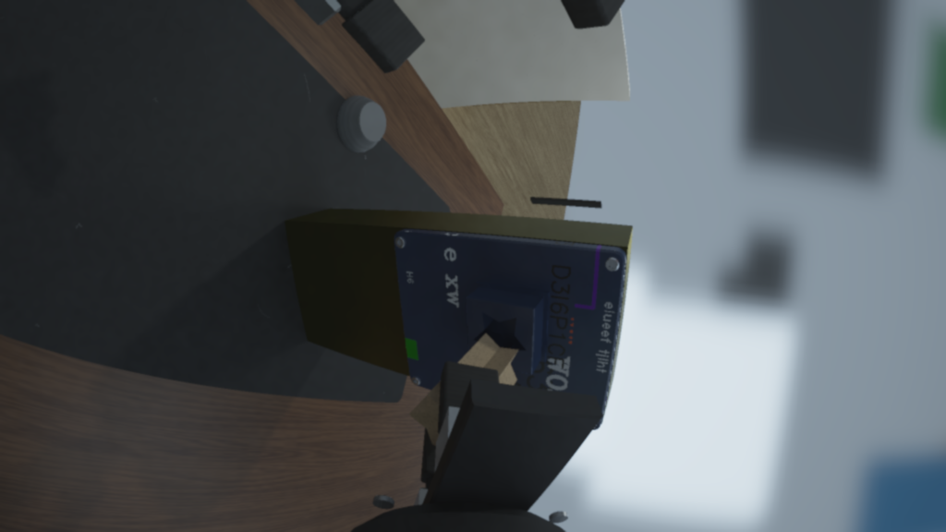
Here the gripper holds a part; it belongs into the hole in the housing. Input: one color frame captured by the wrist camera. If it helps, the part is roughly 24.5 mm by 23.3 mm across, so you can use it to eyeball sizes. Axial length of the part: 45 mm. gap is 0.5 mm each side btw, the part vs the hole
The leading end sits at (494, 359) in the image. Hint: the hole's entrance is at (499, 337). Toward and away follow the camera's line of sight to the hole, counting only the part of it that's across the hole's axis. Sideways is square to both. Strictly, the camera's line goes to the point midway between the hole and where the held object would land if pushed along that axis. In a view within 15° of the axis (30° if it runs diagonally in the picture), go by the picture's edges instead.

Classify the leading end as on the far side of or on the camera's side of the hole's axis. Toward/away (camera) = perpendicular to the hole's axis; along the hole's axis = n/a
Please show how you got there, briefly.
Leading end at (494, 359), hole at (499, 337)
Gap along the axis ≈ 12.6 mm
Pushed straight in, it lands at (505, 345)
Its miss has a component of 2.7 px away from the camera
Scale that way ≈ 1.79 px/mm
Offset = 2.7 / 1.79 = 1.5 mm
=> far side
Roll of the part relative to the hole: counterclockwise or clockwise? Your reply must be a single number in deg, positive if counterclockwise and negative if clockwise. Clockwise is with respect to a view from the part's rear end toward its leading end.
-19
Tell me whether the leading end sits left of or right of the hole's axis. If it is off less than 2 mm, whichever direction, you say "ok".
right
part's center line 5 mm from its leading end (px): (489, 365)
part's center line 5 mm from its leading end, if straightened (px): (489, 365)
